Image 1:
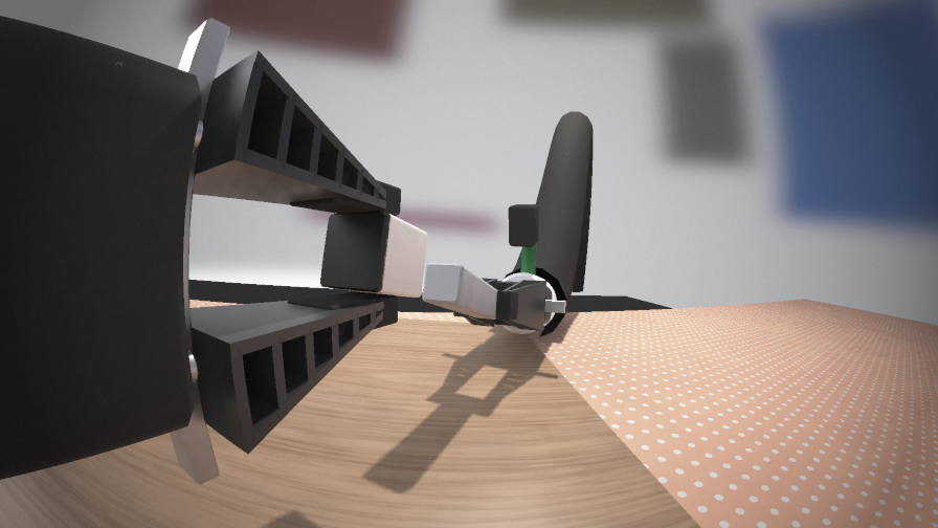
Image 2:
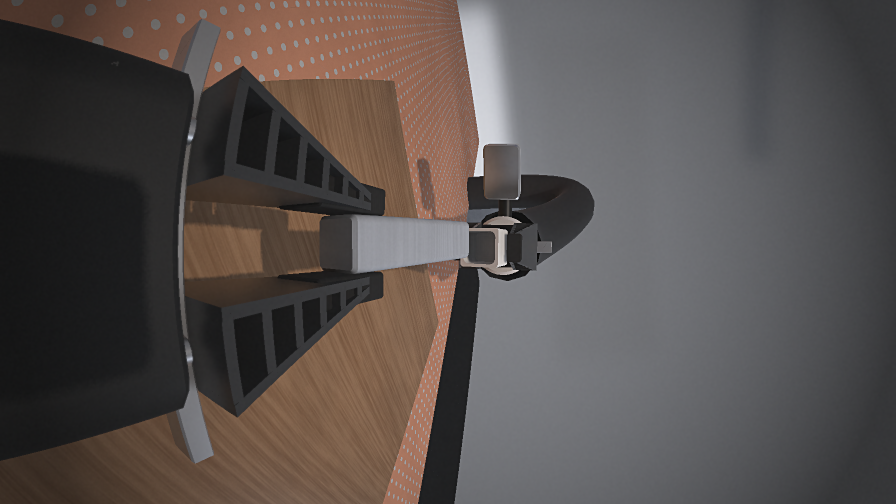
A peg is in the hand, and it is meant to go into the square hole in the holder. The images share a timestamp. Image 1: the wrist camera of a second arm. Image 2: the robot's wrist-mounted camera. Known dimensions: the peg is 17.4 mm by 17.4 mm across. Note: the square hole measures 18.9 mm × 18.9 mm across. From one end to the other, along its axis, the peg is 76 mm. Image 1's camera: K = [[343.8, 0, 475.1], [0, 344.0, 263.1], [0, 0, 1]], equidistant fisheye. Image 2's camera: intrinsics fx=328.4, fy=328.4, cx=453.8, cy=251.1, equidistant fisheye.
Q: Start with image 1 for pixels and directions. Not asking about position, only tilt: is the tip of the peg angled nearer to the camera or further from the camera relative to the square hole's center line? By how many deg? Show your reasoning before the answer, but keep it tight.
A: Tip at (441, 282)
50 mm back along its center line: (475, 299)
If it were straight, that would be at (478, 291)
The difference has a component of 0.9 px further from the camera
At about 1.71 px/mm, that's 0.9 / 1.71 = 0.5 mm
Its rear end leans asin(0.5 / 50) = 1° that way, so its tip points nearer to the camera
=> Nearer, 1°

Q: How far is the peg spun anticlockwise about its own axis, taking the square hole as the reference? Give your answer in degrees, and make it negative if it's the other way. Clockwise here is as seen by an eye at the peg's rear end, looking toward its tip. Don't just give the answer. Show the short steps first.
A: Across its tip, its midline runs from (439, 300) to (443, 264)
Matched to the square hole, that would run from (439, 300) to (443, 264)
So it's rolled about 0°
=> 0

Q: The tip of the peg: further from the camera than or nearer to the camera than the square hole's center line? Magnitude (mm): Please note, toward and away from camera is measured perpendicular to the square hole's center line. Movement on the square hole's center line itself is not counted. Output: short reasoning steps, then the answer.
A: Image 1: tip at (441, 282), square hole at (396, 263)
Image 2: tip at (453, 239), square hole at (479, 247)
Let g be the gap along the axis, d the offset away from image 1's camera, and s the offset downward in image 1
s ≈ 2.6 mm
In image 1 it looks 20.4 mm out along the axis: 0.55 g - 0.84 d + 0.02 s = 20.4
In image 2 it looks -4.3 mm across the axis (down is positive): 0.99 d + 0.12 s = -4.3
Solving: g = 29.9 mm, d = -4.7 mm
=> Nearer, 4.7 mm

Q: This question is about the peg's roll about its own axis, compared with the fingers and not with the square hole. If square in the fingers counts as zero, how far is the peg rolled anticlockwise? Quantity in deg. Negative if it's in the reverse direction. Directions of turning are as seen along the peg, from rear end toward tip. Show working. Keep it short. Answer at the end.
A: Across its tip, its midline runs from (439, 300) to (443, 264)
Square in the fingers, that would run from (439, 300) to (443, 264)
So it's rolled about 0°
=> 0

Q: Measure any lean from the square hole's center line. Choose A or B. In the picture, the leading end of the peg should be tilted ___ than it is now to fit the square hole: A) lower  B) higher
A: A

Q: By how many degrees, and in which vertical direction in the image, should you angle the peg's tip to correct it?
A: 5° down
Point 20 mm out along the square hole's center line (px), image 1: (422, 270)
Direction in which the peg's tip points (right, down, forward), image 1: [-0.29, -0.24, -0.93]
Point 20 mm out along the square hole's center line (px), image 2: (467, 247)
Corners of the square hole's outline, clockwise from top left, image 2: (464, 230), (495, 231), (494, 264), (463, 263)
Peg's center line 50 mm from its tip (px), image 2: (389, 241)
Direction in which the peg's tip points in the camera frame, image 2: [0.46, -0.05, 0.88]
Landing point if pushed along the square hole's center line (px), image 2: (473, 240)
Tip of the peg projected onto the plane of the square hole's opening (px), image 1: (405, 273)
